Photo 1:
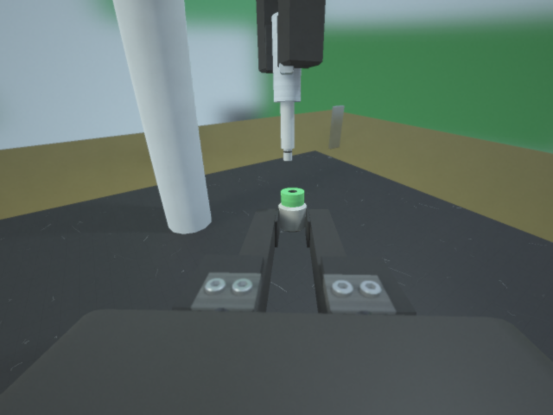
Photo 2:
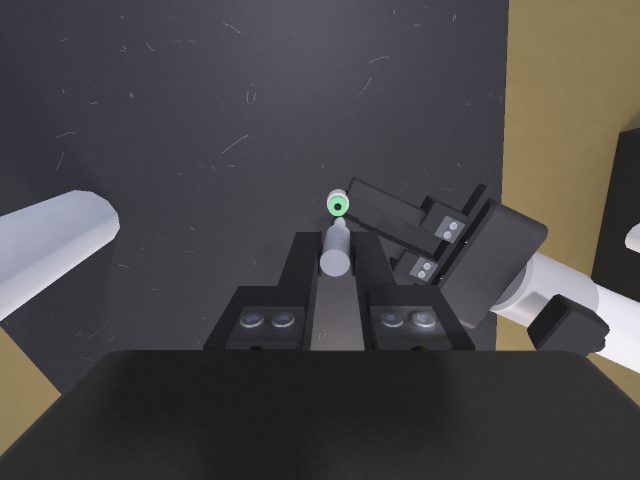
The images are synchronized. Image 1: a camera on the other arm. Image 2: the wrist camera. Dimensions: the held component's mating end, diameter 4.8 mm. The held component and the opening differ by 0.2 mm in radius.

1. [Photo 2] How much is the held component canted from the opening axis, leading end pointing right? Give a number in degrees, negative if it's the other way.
2
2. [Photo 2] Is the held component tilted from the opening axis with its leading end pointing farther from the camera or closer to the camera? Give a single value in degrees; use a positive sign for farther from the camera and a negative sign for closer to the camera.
0
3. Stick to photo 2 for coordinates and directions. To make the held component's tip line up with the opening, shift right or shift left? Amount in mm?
1.9 mm left
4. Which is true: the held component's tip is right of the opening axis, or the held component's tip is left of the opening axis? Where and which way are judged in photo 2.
right
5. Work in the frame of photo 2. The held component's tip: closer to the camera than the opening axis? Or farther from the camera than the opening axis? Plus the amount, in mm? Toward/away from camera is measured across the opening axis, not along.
3.9 mm farther
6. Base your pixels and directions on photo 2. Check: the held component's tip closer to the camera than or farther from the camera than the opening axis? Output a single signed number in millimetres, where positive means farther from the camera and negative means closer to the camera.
3.9
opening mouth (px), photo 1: (292, 191)
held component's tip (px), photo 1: (287, 160)
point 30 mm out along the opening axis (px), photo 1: (292, 140)
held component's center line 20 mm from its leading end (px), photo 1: (287, 122)
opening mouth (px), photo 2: (337, 206)
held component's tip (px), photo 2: (340, 220)
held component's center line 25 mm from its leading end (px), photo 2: (338, 232)
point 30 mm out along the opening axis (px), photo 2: (337, 219)
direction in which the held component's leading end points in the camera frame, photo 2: [0.08, -0.36, 0.93]
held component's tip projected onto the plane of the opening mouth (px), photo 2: (340, 212)
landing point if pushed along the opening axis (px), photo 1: (287, 193)
